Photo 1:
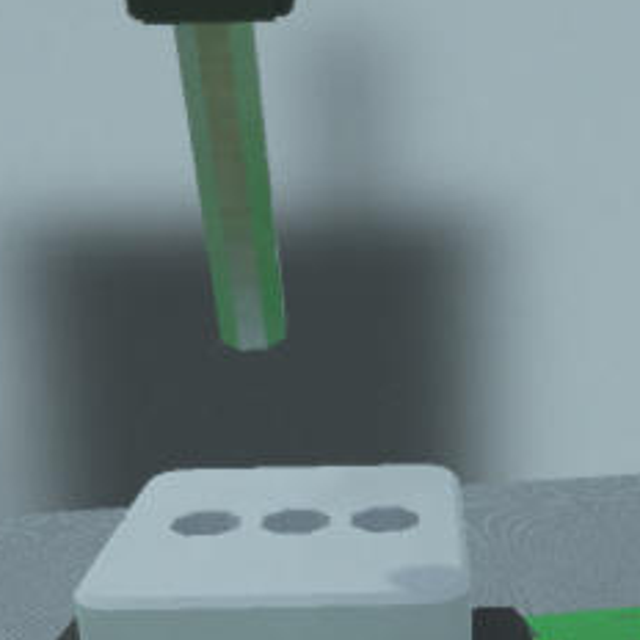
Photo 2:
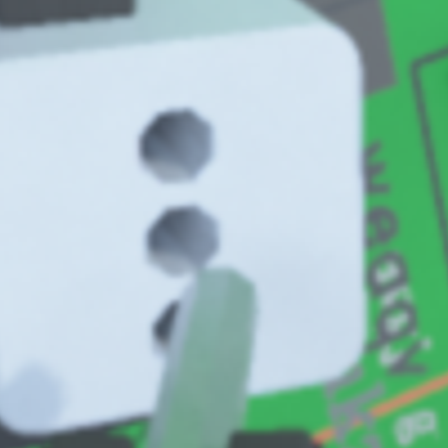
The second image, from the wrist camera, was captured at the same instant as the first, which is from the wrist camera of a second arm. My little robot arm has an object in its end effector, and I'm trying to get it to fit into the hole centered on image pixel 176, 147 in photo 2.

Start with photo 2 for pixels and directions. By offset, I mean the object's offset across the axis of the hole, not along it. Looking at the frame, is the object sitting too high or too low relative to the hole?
Too low

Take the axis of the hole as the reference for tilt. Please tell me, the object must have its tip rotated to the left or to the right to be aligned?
To the left.

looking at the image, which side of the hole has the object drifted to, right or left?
left

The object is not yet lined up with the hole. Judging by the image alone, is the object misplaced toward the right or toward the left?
Toward the left

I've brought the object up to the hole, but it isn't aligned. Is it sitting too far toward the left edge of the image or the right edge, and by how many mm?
The left edge, 3 mm
